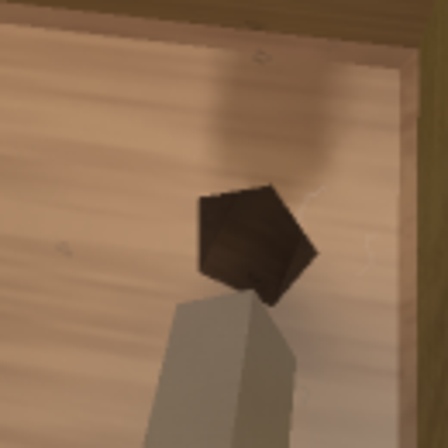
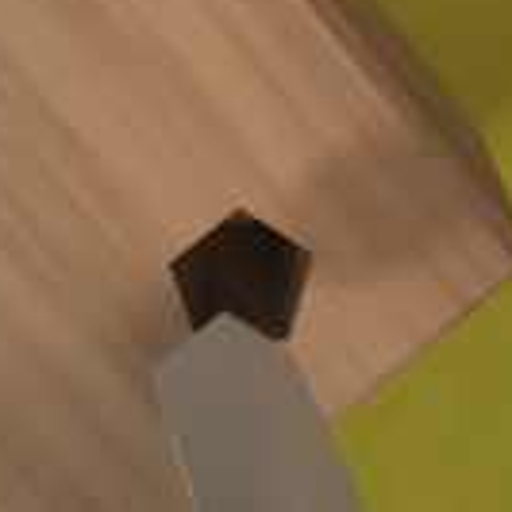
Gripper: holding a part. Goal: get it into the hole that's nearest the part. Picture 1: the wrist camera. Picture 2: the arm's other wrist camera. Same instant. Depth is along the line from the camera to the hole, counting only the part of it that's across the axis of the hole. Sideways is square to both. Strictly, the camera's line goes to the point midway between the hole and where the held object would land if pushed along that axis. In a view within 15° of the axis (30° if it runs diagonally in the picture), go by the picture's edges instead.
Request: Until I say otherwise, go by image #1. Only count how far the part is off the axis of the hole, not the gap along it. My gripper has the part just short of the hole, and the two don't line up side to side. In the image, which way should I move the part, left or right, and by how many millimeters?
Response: Left, 1.6 mm

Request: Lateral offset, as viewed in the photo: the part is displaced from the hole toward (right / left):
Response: Right

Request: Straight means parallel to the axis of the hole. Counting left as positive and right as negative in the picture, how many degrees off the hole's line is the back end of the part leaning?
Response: -6.9°

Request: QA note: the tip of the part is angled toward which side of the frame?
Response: Left

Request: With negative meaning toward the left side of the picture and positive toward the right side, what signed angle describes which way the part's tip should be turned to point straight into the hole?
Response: +6.9°

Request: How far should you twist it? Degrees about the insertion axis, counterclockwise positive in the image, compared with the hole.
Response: +3.5

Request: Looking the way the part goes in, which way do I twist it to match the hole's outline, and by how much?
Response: Counterclockwise, 3.5°

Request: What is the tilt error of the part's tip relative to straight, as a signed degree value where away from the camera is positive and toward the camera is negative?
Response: +9.6°

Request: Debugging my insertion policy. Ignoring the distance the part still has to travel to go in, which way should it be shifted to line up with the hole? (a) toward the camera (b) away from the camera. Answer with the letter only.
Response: a
